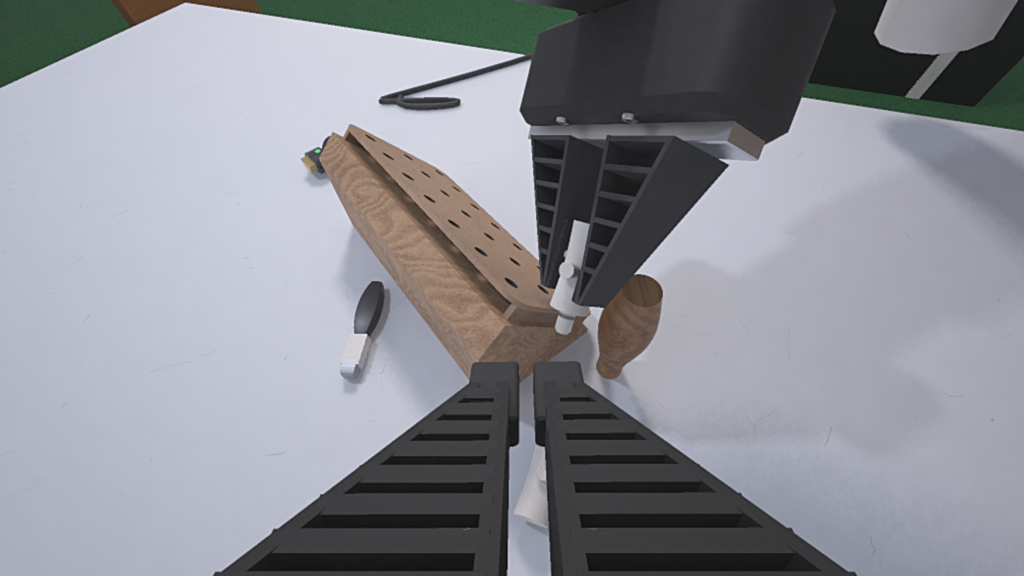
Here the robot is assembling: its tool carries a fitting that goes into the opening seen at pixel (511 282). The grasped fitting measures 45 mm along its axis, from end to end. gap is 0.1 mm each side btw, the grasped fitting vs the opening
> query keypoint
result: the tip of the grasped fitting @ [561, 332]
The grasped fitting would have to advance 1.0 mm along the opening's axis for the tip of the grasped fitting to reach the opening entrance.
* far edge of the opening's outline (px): [513, 281]
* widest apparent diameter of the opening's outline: 15 px
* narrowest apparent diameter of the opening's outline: 4 px
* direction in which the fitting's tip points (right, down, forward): [-0.25, 0.94, 0.21]
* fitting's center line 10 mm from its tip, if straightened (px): [577, 313]
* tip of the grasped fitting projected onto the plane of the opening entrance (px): [560, 333]

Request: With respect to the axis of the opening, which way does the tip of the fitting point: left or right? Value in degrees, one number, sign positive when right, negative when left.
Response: 22

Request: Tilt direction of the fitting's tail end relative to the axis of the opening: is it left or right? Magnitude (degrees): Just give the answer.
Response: left, 22°

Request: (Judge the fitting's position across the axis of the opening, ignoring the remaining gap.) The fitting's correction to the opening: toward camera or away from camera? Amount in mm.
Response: Away from camera, 14.4 mm.

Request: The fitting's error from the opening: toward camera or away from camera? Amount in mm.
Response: Toward camera, 14.4 mm.
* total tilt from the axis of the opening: 22°
